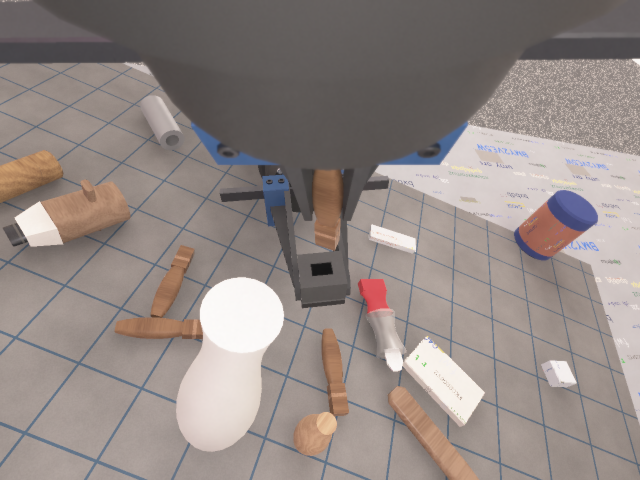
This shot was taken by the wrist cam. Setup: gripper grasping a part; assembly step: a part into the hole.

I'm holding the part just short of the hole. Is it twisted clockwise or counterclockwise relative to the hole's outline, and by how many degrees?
Clockwise, 29 degrees.

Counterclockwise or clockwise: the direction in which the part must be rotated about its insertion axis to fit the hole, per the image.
counterclockwise

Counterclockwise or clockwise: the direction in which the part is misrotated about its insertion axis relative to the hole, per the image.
clockwise

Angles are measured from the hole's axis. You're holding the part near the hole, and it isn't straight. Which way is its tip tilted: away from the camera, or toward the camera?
away

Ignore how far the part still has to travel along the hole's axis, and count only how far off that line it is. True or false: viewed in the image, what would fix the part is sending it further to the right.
False

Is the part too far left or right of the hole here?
right

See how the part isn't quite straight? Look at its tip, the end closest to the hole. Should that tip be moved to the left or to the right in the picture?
Left

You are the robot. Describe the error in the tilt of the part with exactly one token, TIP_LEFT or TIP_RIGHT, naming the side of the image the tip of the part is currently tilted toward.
TIP_RIGHT

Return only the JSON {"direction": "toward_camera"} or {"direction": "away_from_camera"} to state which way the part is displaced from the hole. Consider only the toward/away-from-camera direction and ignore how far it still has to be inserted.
{"direction": "away_from_camera"}

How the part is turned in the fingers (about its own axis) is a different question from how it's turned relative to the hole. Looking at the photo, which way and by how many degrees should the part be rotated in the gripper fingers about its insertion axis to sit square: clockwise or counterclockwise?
counterclockwise, 21°
